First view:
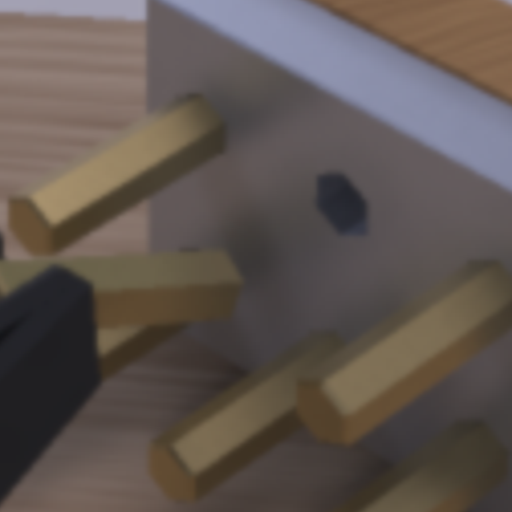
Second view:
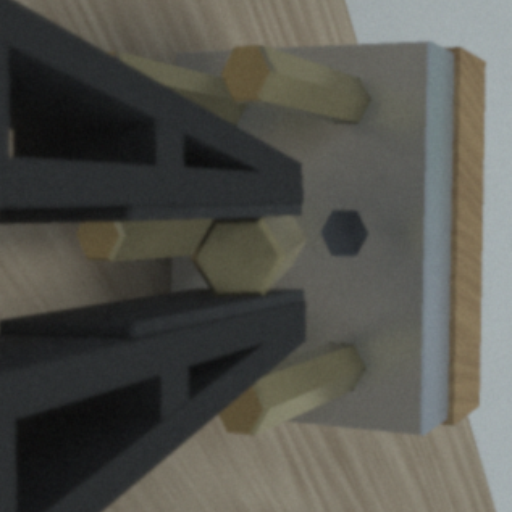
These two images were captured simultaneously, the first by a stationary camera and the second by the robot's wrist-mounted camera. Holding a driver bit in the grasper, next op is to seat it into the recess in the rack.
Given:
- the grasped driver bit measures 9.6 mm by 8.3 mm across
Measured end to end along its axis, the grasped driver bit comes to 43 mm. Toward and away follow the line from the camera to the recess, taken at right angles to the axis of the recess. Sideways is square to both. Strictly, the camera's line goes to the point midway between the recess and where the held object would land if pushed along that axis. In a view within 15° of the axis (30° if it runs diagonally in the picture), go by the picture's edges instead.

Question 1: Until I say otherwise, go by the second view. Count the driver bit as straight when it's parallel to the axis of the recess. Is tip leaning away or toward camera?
away

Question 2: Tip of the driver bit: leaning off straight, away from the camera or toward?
Away

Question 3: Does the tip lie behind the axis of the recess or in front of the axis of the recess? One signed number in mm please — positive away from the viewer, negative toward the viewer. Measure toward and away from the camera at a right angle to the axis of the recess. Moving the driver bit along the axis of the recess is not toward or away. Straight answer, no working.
-0.5

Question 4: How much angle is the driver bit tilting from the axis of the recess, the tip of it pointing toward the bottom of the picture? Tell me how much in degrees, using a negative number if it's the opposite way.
-2

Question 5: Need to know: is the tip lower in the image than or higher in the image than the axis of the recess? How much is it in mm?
lower, 0.4 mm

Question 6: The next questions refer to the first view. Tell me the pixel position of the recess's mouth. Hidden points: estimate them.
[341, 204]

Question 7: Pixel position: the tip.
[215, 285]

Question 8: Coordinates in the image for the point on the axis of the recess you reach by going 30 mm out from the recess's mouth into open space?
[174, 312]

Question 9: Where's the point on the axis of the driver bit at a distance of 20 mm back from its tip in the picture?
[109, 292]

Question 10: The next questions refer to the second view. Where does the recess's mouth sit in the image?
[344, 233]

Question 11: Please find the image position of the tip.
[275, 239]

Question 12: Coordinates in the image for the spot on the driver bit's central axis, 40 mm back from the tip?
[241, 256]

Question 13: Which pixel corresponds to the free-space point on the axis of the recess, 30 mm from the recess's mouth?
[247, 239]

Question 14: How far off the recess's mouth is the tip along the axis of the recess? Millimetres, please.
23.3 mm

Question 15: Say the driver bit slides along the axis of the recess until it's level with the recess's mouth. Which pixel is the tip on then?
[346, 235]

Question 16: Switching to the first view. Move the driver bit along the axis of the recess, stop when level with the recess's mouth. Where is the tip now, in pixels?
[344, 202]

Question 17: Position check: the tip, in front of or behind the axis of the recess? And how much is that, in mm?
in front, 0.6 mm
